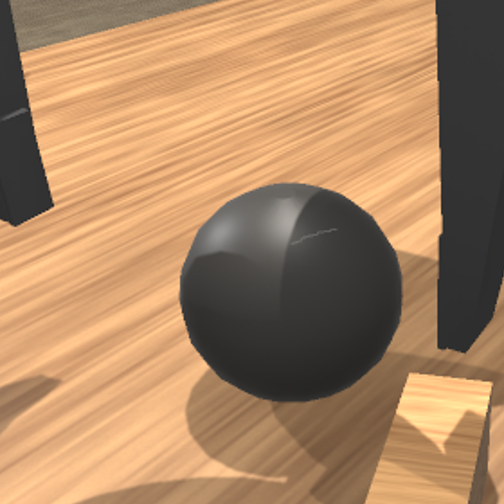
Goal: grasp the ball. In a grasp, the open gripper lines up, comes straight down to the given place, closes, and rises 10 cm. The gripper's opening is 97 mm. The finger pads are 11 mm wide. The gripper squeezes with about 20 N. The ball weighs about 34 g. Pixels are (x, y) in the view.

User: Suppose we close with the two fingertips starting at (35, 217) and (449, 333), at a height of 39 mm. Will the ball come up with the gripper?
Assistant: No
